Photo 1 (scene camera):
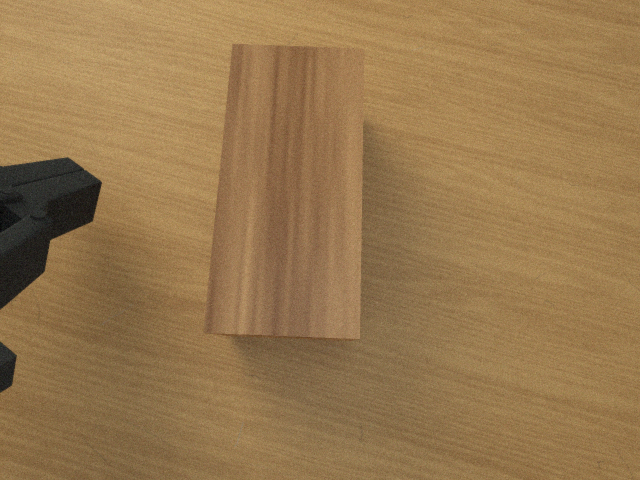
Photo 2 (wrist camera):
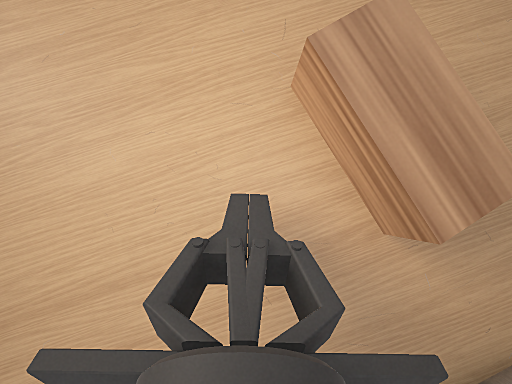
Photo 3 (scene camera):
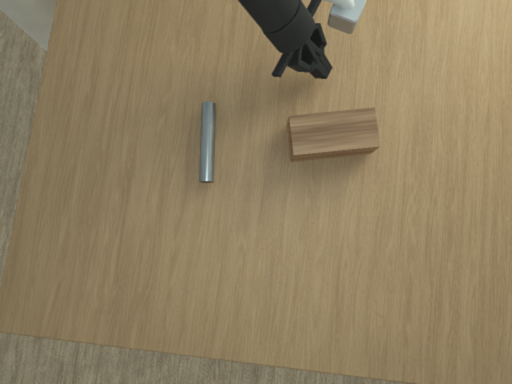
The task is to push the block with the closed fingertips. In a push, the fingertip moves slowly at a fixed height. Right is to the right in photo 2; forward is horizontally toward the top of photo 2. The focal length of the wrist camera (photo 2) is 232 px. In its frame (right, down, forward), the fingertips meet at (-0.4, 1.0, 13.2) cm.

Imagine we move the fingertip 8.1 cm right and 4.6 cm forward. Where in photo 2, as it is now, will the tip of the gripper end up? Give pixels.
(384, 131)

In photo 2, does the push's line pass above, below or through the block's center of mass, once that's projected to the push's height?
Through it

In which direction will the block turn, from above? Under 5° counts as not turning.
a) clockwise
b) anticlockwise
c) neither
c
